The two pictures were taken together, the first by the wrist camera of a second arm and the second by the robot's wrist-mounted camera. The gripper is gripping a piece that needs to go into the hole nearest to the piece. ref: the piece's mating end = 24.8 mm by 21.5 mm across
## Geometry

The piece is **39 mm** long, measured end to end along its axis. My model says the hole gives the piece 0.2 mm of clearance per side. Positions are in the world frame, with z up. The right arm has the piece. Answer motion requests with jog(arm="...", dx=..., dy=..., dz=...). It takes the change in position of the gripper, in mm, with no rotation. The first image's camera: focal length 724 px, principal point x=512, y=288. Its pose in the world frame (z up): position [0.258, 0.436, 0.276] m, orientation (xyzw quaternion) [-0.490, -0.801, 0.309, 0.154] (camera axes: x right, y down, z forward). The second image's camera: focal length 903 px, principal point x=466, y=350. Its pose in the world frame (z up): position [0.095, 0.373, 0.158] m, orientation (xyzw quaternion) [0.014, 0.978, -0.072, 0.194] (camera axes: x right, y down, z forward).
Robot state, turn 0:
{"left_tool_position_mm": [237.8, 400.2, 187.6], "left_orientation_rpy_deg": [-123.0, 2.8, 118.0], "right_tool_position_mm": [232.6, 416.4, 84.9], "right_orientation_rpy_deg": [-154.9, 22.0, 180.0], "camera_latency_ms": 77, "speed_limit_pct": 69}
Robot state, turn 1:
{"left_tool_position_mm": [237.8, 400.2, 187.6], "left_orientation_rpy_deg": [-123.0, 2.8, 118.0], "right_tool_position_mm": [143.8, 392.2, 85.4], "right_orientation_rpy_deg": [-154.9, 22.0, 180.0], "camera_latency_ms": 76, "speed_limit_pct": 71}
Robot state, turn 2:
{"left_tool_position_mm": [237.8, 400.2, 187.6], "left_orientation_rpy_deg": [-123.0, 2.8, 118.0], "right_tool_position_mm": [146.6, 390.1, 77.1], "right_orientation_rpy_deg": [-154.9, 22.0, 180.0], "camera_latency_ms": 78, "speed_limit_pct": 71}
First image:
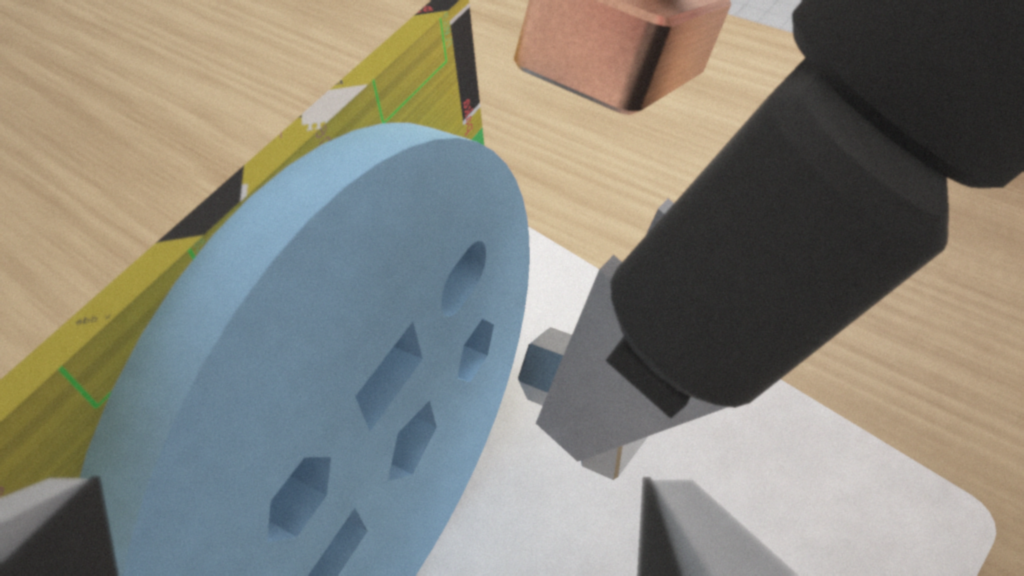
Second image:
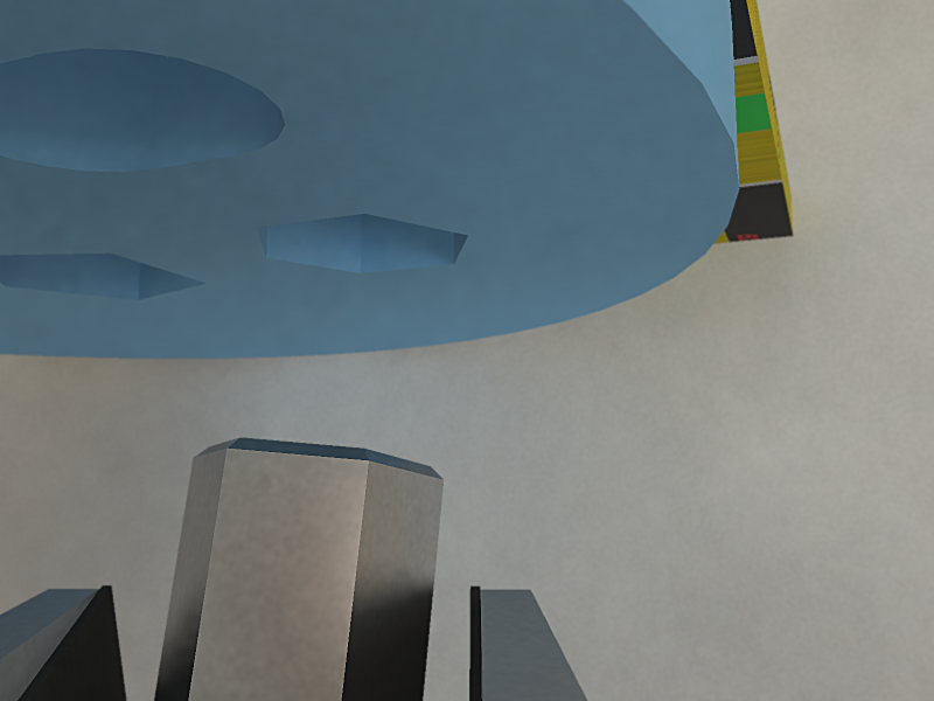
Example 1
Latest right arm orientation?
[-154.9, 22.0, 180.0]
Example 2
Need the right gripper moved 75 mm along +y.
jog(arm="right", dx=0.0, dy=75.0, dz=0.0)
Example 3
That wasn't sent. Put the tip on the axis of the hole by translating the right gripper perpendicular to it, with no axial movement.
jog(arm="right", dx=0.1, dy=0.0, dz=-8.0)
